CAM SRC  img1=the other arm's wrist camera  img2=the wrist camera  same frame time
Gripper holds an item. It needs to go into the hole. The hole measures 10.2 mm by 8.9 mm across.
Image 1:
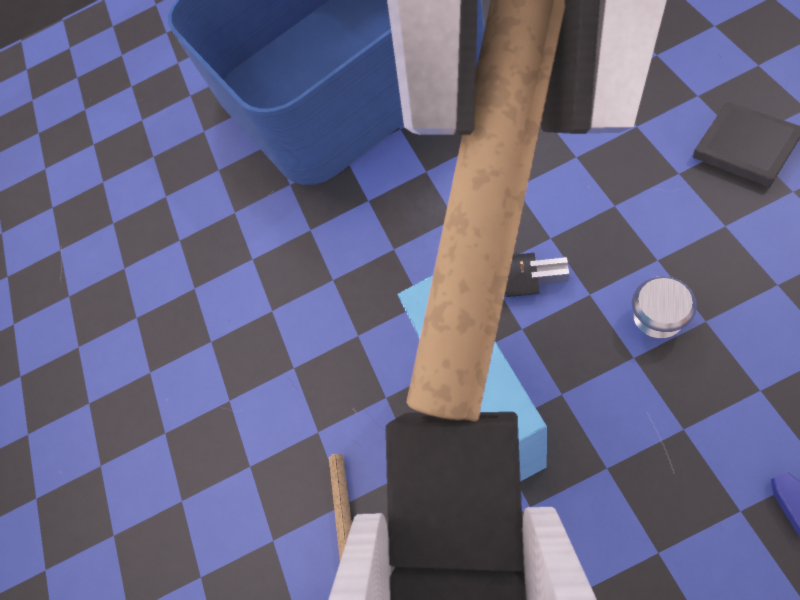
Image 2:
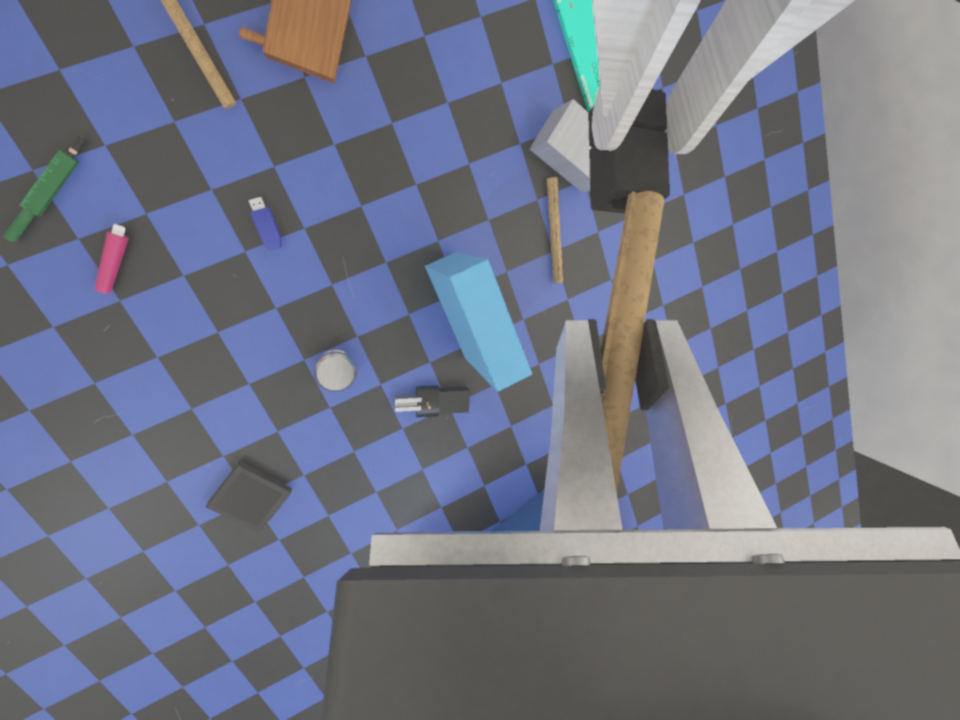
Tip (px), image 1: [436, 411]
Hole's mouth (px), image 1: [454, 416]
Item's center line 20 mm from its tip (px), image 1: [470, 252]
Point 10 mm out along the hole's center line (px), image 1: [452, 341]
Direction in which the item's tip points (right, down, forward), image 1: [-0.21, 0.98, 0.00]
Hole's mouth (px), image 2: [629, 203]
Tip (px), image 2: [648, 199]
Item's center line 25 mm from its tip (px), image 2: [632, 289]
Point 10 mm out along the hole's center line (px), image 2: [630, 239]
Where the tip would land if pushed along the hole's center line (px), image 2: [648, 194]
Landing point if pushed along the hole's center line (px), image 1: [437, 422]
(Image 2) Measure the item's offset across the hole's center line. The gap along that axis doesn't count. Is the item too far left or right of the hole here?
right
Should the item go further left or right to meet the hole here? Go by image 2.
left
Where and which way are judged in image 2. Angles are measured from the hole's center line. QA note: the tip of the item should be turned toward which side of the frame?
Left
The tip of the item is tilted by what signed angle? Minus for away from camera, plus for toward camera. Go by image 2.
-10°
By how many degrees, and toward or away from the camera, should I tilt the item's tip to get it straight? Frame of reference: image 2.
10 degrees, toward the camera.
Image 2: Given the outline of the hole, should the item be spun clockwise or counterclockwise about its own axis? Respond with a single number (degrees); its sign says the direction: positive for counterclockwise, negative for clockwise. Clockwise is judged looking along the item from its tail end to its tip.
-1
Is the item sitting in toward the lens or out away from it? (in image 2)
in
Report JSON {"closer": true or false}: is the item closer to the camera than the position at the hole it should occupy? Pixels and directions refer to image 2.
{"closer": true}
